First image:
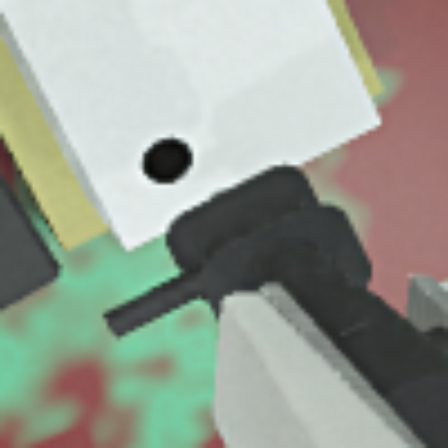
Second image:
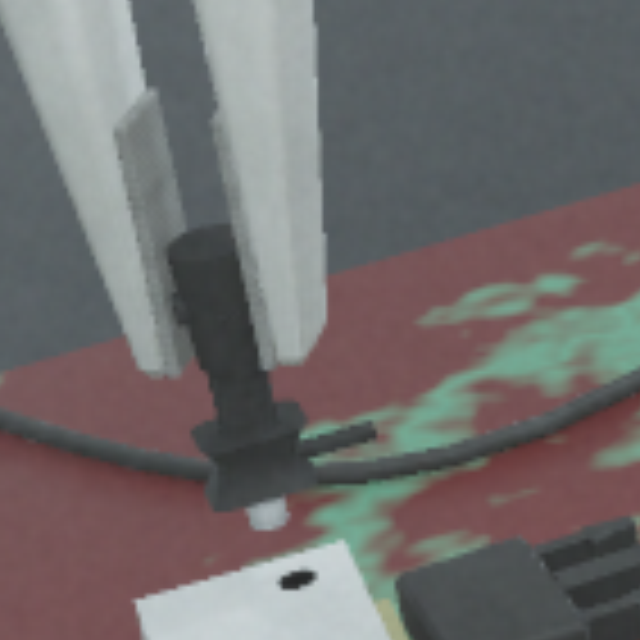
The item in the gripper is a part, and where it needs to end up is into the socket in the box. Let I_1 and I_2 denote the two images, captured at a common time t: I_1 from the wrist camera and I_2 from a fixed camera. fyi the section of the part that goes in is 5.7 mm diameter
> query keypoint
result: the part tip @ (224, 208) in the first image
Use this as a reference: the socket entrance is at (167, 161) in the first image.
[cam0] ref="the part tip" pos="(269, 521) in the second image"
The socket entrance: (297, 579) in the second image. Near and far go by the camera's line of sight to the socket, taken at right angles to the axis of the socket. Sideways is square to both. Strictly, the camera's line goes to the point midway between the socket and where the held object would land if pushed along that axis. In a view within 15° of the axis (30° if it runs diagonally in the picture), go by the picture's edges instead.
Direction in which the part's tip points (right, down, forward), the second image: [0.12, 0.94, 0.32]
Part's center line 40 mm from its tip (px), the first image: (398, 399)
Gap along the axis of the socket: 9.0 mm
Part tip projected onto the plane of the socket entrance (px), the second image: (280, 574)
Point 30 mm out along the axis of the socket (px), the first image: (277, 284)
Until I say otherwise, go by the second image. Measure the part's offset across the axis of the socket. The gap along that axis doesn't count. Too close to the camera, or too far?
Too far.
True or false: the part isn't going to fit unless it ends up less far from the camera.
True
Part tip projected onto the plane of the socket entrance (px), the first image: (193, 174)
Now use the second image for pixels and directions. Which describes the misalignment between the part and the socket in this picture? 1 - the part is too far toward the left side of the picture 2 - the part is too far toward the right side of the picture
1
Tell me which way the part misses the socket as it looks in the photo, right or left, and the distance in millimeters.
Left, 2.2 millimeters
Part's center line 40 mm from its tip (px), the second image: (218, 280)
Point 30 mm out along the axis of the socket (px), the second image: (259, 401)
